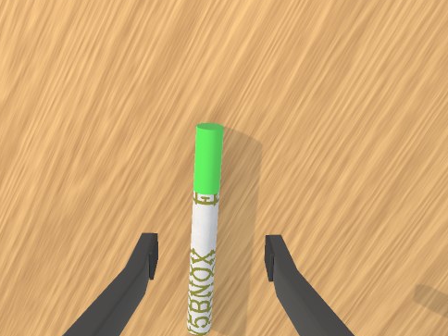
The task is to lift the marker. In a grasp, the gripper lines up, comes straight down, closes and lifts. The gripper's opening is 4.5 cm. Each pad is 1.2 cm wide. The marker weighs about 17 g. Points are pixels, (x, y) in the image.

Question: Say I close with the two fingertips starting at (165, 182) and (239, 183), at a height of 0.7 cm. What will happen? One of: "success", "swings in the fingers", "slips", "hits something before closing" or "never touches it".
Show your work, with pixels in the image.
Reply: Way in: clear.
The fingers overlap it by 0.9 cm from their tips.
Width at the pads: 1.5 cm
Once gripped, the pads press on it head-on.
Weight: about 17 g
Center of mass: (204, 232), 3.2 cm horizontally from the middle of where it's gripped
The pads can hold that.
Answer: success
